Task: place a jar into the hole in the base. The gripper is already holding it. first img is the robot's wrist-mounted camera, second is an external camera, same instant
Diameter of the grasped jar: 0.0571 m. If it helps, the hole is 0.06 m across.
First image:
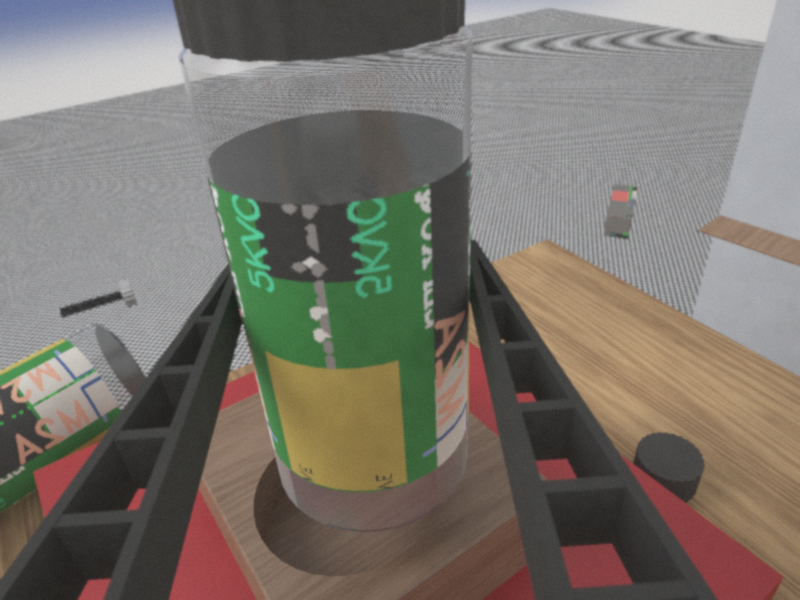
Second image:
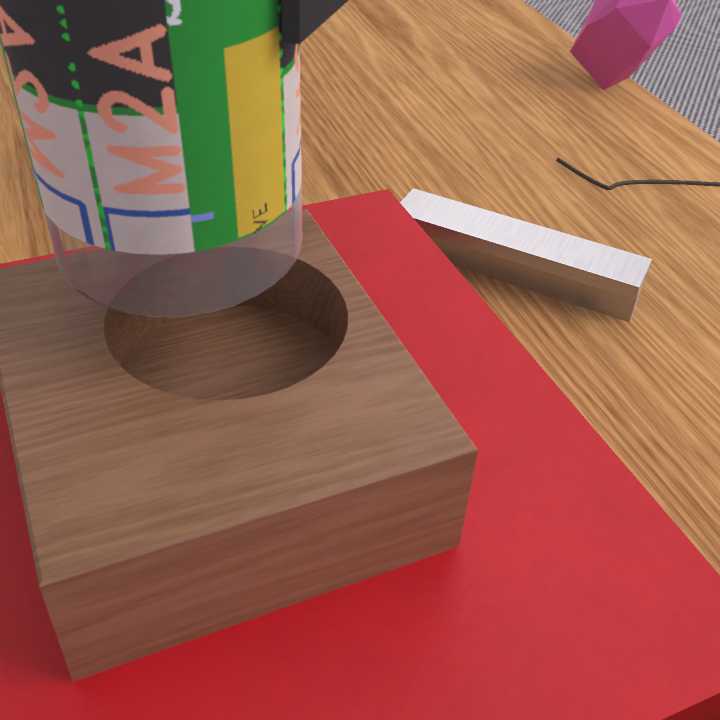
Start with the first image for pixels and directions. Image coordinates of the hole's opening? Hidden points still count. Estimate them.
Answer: (345, 489)
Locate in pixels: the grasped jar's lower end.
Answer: (373, 454)
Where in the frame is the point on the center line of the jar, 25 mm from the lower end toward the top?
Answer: (366, 393)
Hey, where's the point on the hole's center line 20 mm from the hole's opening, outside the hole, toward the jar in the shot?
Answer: (338, 447)
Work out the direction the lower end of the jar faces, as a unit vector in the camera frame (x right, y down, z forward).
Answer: [0.05, 0.83, 0.55]
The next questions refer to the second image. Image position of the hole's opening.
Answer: (227, 315)
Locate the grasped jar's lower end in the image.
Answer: (181, 245)
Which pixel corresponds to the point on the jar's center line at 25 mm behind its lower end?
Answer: (169, 151)
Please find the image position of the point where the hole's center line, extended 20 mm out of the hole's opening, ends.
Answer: (223, 248)
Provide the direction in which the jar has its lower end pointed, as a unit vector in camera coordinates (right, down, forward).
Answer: [-0.03, 0.73, 0.68]
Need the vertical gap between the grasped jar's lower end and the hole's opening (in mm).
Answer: 18.1
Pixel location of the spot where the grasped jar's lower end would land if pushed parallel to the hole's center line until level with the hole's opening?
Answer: (188, 305)
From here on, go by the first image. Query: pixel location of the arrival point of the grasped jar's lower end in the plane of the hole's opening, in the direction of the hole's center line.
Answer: (378, 492)
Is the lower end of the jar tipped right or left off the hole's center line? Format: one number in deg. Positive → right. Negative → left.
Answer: -0.7
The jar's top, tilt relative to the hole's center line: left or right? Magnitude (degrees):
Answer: 0.7 deg right
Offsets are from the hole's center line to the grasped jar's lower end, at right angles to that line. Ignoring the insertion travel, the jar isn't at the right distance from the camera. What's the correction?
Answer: Move it farther from the camera.
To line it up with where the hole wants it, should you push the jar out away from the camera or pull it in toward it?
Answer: Push out
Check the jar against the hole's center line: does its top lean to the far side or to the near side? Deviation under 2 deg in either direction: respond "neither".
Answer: neither
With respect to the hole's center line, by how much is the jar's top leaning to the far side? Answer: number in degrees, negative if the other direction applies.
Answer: 1.2
